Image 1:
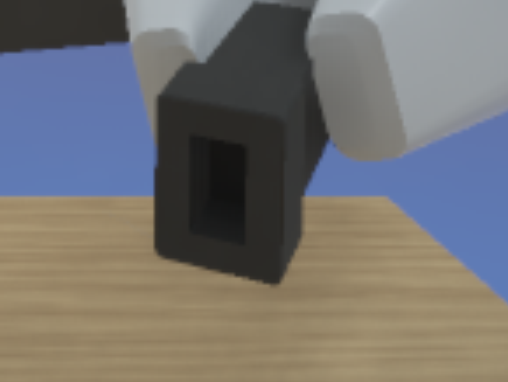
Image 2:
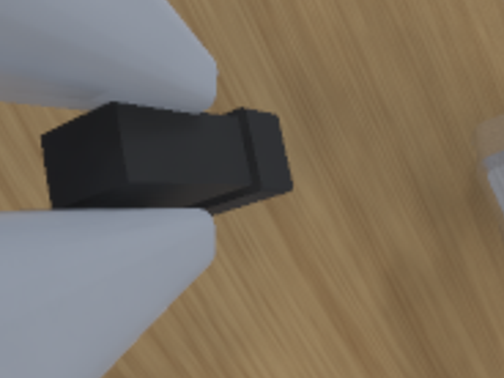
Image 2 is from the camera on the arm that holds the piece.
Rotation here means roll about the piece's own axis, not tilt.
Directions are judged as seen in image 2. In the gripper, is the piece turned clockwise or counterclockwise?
Counterclockwise
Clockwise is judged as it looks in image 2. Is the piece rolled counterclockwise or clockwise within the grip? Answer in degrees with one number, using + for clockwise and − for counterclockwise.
-15
